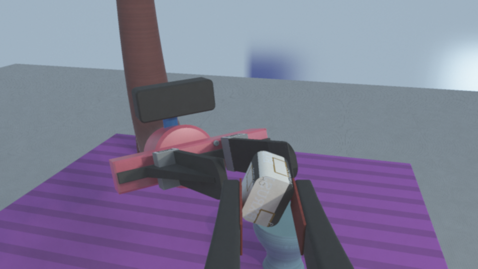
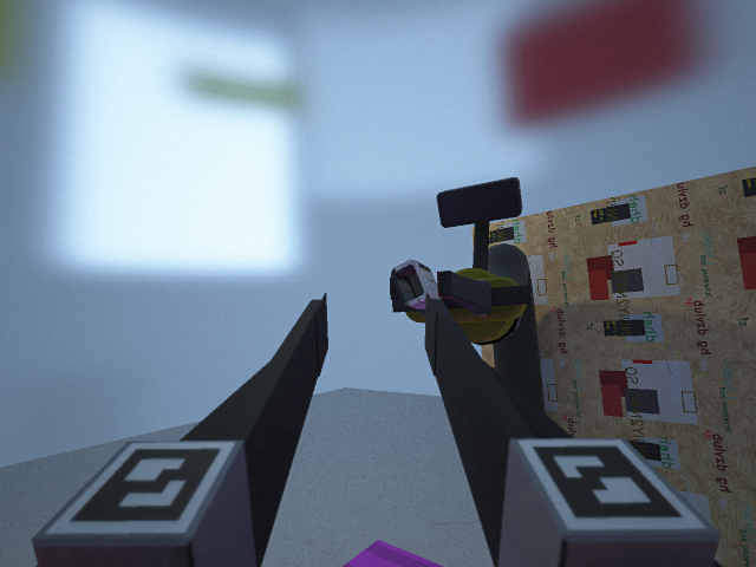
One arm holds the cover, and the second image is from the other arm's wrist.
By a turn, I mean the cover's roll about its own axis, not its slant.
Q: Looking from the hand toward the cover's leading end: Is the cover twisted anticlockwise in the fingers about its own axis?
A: no
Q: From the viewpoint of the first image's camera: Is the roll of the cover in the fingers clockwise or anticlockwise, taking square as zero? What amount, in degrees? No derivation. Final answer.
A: clockwise, 21 deg
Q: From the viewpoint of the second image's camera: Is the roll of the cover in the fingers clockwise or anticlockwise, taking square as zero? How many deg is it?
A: anticlockwise, 21 deg
